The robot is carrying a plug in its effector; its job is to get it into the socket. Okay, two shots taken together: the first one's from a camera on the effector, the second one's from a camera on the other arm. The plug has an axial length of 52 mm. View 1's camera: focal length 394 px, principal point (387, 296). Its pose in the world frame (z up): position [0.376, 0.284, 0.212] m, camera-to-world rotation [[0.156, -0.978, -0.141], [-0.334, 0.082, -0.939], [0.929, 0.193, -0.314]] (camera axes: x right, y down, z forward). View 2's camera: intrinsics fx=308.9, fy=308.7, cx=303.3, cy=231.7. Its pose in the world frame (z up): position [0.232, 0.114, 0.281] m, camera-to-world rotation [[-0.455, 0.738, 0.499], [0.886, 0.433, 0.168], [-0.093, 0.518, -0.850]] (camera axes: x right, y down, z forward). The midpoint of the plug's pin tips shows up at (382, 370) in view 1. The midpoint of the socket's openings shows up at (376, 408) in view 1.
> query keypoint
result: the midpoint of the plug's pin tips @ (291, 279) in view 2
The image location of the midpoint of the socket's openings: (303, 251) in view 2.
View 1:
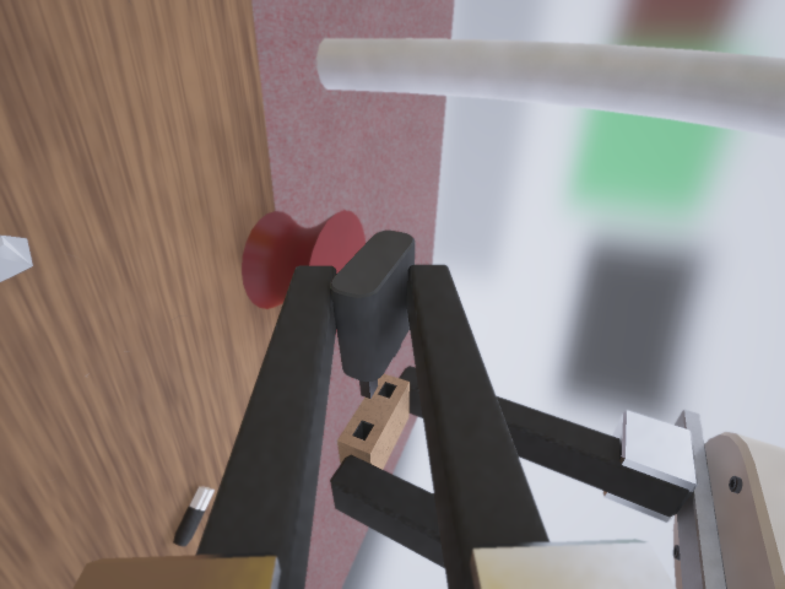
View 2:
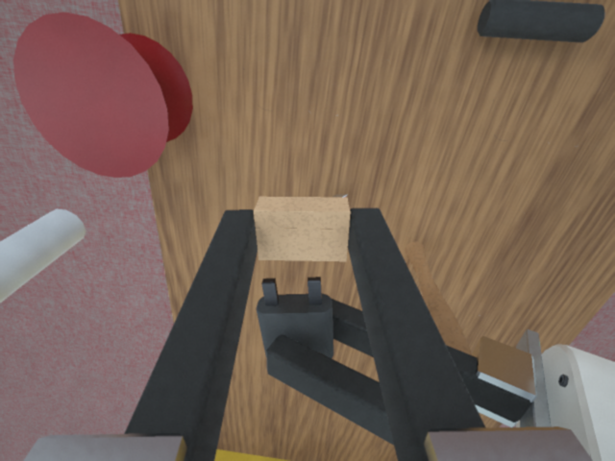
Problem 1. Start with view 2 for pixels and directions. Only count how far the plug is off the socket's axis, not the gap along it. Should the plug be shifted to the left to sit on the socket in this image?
No
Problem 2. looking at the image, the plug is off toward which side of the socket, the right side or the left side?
the left side
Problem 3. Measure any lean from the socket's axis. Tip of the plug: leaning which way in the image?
Left
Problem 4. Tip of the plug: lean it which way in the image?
Right
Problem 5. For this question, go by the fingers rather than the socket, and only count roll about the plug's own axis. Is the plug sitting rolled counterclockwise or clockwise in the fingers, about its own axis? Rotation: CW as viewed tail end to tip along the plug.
clockwise
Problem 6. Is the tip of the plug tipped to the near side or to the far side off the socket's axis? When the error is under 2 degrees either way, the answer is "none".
none
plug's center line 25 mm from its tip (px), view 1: (379, 322)
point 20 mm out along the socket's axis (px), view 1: (374, 373)
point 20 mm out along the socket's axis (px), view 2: (303, 285)
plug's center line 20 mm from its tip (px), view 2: (294, 310)
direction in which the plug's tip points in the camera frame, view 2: [-0.07, -0.86, -0.50]
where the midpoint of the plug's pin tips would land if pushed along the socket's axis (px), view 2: (290, 251)
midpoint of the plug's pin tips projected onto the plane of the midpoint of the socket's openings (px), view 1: (382, 398)
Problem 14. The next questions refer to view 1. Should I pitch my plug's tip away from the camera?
No.
